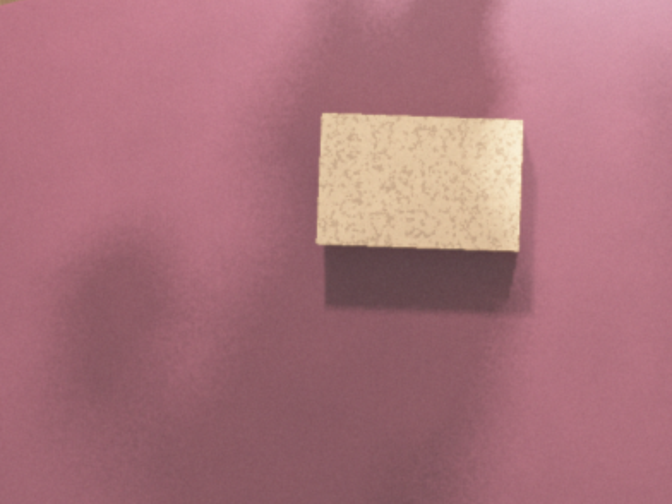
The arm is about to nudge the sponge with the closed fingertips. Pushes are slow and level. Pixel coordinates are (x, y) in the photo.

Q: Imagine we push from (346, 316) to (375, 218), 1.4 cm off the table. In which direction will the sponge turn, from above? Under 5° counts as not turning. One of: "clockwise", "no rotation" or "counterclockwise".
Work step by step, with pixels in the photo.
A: In the photo, it goes mostly up.
The center of mass is at (421, 183).
The push's line passes left of the center of mass.
Pushing up, left of the center of mass, turns it clockwise.
Answer: clockwise
